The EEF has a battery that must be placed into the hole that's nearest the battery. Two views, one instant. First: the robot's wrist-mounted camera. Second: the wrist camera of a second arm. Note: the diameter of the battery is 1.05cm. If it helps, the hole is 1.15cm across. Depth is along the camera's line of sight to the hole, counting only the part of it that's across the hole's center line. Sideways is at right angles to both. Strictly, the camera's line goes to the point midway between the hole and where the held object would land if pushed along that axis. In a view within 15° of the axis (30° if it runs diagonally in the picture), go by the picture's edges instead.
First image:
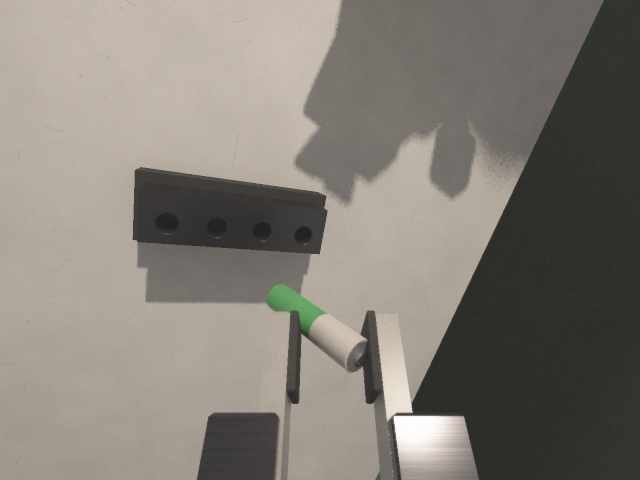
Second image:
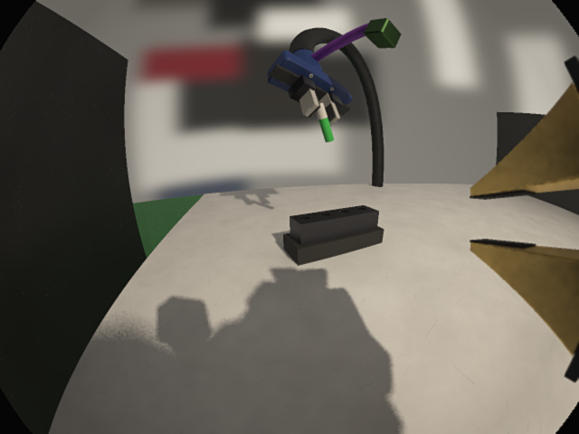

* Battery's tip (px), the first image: [278, 296]
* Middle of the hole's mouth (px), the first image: [262, 232]
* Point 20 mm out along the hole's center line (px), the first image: [268, 241]
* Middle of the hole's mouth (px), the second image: [325, 214]
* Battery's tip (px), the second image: [329, 141]
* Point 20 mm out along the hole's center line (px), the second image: [326, 197]
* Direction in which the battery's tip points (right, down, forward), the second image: [0.32, 0.83, 0.46]
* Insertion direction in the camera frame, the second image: [0.02, 0.95, 0.32]
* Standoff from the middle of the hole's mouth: 84 mm
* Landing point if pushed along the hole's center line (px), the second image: [329, 212]
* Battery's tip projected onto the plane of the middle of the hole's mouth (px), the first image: [251, 236]
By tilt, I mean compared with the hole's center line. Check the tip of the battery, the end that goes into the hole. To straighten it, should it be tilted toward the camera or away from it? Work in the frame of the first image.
Away from it
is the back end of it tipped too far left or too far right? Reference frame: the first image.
right
